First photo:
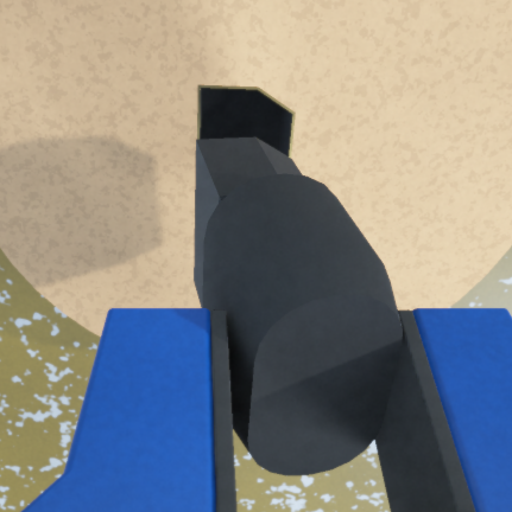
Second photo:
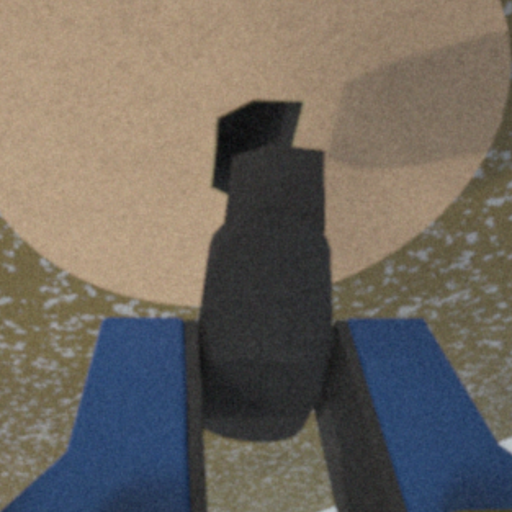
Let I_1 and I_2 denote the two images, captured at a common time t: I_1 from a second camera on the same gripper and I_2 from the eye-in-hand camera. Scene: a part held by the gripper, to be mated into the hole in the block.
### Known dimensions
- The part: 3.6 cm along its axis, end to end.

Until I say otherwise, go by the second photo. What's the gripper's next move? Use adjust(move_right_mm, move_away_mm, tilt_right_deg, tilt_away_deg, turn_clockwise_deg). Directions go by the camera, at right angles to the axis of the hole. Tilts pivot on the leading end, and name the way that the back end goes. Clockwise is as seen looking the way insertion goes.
adjust(-1.3, 1.8, 10, 5, 0)
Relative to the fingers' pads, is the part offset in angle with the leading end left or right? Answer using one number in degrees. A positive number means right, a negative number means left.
9
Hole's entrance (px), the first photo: (243, 162)
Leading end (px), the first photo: (240, 211)
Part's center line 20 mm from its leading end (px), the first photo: (278, 295)
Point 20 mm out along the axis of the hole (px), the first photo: (249, 223)
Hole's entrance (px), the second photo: (252, 155)
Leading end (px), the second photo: (267, 198)
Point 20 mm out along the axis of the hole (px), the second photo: (267, 245)
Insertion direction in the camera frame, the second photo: [-0.06, -0.85, 0.53]
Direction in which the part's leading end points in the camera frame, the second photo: [0.12, -0.82, 0.57]
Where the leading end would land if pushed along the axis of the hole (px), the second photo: (258, 145)
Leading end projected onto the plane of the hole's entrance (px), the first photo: (238, 175)
